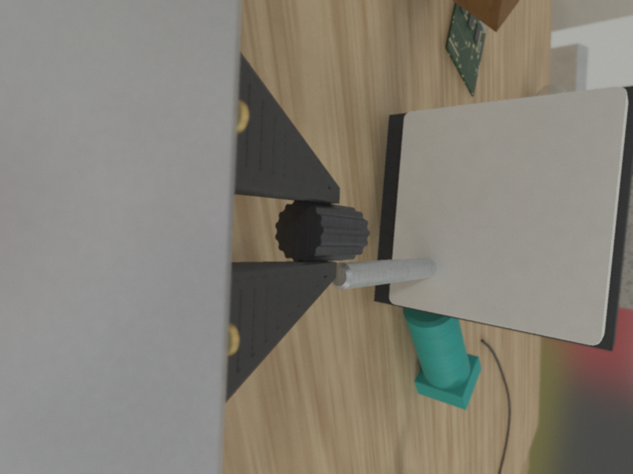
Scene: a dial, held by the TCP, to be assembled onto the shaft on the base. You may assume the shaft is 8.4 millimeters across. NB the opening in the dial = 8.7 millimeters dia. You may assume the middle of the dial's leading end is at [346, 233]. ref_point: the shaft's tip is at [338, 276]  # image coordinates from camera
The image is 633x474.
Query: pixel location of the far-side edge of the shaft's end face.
[330, 276]
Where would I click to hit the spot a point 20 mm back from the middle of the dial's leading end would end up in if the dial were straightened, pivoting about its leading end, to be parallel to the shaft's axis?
[301, 231]
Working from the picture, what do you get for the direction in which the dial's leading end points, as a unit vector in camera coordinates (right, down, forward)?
[0.60, 0.02, 0.80]
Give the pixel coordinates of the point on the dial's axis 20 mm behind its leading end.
[303, 231]
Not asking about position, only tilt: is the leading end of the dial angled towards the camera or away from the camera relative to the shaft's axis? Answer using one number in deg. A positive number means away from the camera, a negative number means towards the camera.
2.0
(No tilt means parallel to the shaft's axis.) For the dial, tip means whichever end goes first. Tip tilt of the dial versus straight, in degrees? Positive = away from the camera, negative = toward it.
+2.0°
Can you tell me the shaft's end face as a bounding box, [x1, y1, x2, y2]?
[330, 266, 346, 286]
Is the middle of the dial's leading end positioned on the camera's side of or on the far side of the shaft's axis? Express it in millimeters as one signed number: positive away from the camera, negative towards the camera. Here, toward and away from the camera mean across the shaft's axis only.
-3.8
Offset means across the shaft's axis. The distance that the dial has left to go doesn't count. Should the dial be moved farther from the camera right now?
Yes
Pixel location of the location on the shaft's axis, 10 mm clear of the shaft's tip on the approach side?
[317, 278]
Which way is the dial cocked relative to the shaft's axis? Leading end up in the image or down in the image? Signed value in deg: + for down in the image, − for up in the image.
0.2
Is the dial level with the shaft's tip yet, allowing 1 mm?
yes
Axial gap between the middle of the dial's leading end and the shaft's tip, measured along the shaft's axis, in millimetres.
0.7 mm
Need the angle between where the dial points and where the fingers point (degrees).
2.0°
